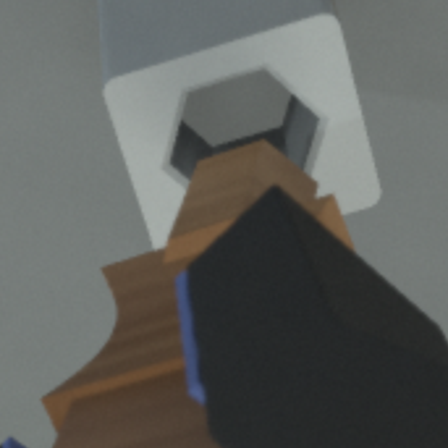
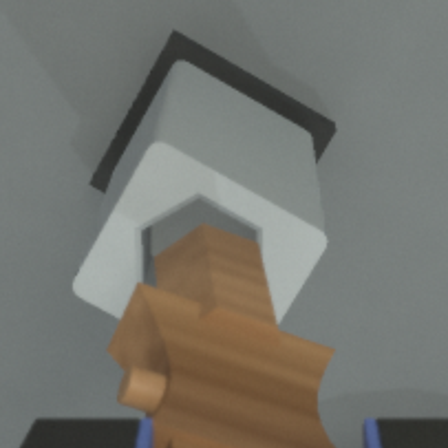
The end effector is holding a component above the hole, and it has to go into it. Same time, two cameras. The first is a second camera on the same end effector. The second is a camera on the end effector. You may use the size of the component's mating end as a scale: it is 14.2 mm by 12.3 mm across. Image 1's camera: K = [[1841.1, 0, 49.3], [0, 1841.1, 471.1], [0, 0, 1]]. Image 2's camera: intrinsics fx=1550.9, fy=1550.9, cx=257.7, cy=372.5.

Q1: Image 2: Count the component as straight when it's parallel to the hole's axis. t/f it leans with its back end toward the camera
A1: false
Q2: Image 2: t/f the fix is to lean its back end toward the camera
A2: true
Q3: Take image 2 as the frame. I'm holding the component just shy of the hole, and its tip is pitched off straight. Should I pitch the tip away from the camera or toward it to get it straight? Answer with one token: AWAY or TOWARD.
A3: AWAY
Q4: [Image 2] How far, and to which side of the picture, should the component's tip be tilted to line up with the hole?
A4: 7.3° to the right
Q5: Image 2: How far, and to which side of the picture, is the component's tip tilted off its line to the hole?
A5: 7.3° to the left
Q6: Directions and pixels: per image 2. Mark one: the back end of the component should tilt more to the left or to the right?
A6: left
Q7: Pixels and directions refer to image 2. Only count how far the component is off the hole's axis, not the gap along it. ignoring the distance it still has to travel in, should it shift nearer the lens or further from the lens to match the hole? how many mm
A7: further from the lens, 1.9 mm
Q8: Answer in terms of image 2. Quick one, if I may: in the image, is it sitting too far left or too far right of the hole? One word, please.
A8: right
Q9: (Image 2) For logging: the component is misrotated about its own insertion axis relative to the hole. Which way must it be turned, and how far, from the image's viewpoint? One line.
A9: clockwise 6.2 degrees
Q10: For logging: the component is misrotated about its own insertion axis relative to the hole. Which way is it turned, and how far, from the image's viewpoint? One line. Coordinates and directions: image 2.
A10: counterclockwise 6.2 degrees
